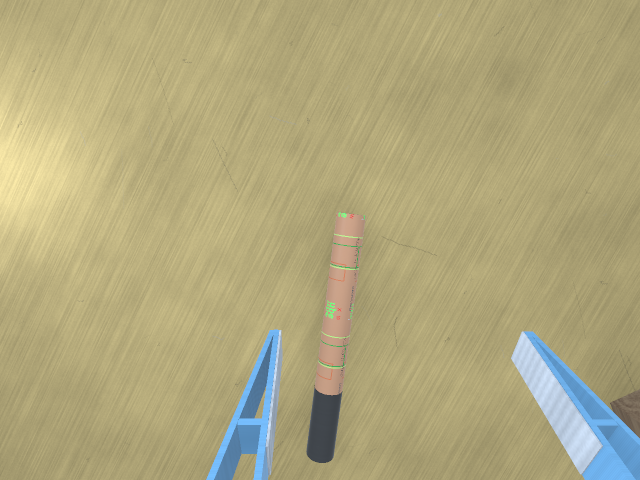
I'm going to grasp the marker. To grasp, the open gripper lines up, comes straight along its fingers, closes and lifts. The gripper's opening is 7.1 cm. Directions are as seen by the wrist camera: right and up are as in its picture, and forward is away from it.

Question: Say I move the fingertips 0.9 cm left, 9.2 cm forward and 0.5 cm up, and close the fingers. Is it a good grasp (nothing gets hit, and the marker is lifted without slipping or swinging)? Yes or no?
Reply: Yes

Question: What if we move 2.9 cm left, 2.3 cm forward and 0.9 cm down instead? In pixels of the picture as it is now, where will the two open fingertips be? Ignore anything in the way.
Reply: [208, 349] and [402, 350]

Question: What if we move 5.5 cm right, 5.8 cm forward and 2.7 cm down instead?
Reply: [414, 366] and [566, 367]
